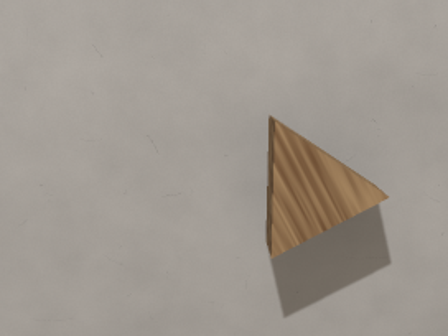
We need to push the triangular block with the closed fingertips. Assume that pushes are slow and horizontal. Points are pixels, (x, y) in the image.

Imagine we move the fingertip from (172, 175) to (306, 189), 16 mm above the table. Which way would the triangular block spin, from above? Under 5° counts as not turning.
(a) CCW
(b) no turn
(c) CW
b
